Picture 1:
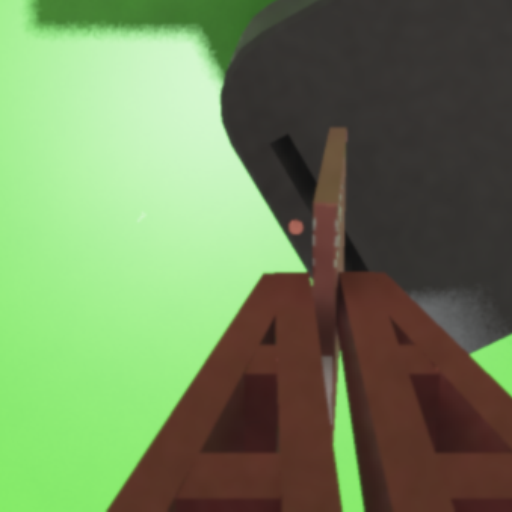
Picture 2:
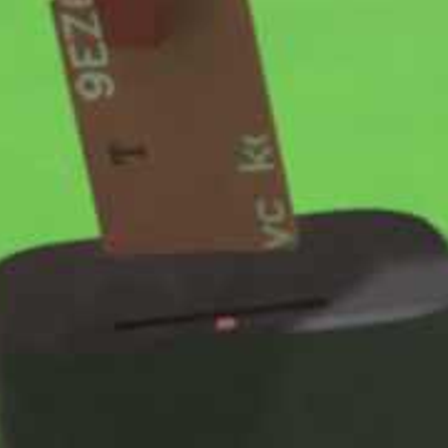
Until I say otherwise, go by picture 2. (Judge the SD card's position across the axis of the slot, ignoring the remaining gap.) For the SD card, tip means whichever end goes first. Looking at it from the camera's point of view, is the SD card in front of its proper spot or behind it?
behind

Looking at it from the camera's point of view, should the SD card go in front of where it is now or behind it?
front

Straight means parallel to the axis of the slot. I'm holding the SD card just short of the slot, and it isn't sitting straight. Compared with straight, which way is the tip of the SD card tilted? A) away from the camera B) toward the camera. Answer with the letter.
A

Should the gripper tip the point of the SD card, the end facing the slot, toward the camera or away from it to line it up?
Toward the camera

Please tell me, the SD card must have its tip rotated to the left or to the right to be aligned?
To the left.

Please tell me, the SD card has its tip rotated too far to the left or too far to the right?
Too far to the right.

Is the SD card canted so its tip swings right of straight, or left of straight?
Right

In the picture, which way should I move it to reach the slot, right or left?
right

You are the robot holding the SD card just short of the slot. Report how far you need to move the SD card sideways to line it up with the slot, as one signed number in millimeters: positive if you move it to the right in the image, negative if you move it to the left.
+2 mm

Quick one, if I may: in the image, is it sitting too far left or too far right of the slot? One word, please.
left

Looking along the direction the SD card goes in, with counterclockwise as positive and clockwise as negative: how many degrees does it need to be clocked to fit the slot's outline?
30°

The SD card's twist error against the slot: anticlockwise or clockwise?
The twist error is clockwise.

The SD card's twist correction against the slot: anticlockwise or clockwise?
The twist correction is anticlockwise.
